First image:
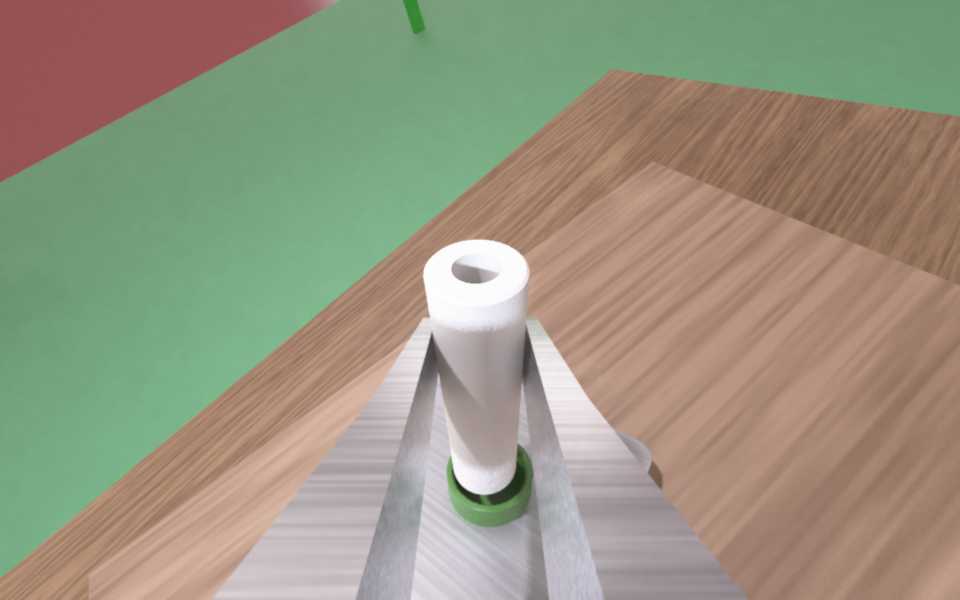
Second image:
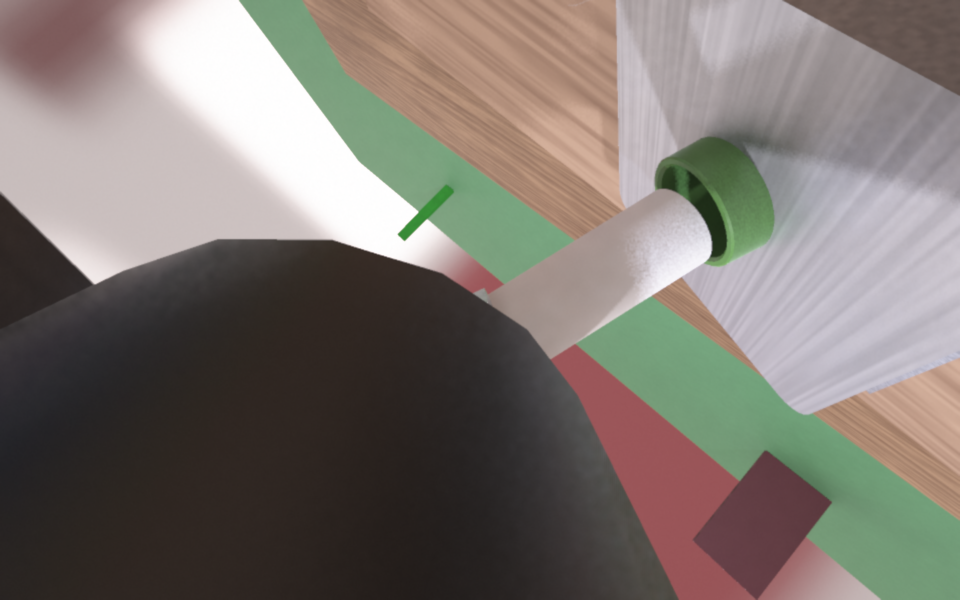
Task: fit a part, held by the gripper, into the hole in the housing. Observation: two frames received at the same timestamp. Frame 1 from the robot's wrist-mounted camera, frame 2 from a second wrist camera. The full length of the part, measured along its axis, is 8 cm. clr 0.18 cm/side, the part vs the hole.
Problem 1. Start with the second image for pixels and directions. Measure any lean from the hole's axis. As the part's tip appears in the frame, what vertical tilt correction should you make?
Tip tilted down
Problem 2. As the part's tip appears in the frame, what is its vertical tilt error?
Tip tilted up
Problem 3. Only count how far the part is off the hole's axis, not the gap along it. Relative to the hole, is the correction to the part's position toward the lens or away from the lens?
Toward the lens
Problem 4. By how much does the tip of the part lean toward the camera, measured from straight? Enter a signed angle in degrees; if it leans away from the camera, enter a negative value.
-7°
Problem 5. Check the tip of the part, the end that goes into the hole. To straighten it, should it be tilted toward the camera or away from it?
Toward the camera
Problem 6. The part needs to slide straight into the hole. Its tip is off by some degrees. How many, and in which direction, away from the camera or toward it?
7 degrees, away from the camera.
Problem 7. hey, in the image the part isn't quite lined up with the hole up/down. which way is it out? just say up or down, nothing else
down
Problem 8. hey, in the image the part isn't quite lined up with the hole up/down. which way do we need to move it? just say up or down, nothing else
up
